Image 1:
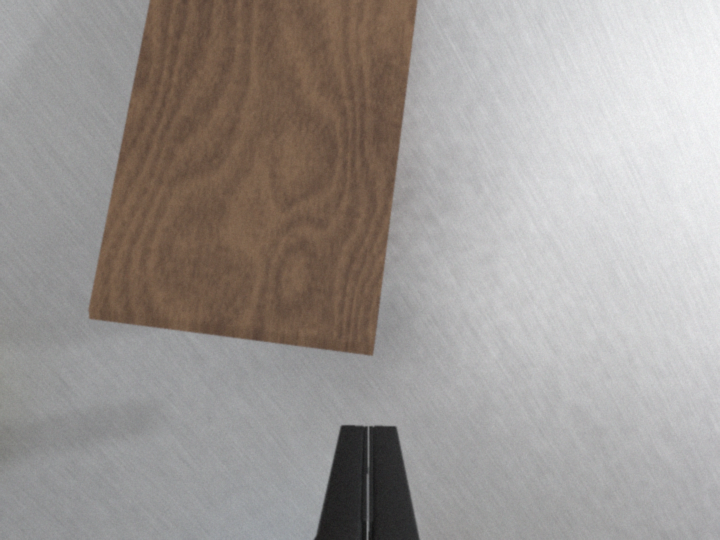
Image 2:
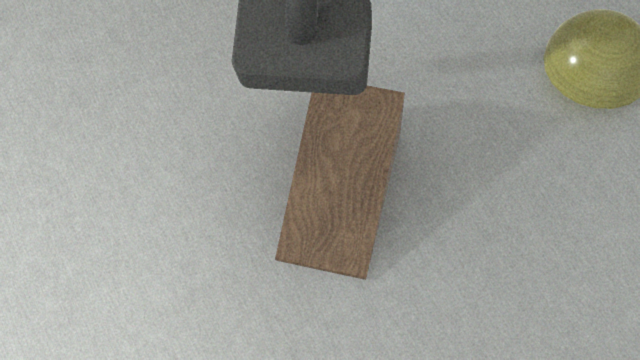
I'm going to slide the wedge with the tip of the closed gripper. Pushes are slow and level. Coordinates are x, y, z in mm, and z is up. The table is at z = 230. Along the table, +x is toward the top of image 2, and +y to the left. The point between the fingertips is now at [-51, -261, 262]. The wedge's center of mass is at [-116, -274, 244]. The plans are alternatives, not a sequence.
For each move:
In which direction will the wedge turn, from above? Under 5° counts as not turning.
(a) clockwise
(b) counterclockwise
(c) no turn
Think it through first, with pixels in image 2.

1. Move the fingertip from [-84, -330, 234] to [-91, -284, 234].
Center of mass: [345, 161]
Path: [439, 123] to [361, 133]
Looking along the push, its line passes 23 mm right of the center of mass.
Pushing on the right turns it counterclockwise.
Answer: b

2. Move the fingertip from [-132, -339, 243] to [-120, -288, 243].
Center of mass: [345, 161]
Path: [464, 186] to [370, 168]
The line of the push goes through the center of mass.
That leaves almost no lever to turn it.
Answer: c
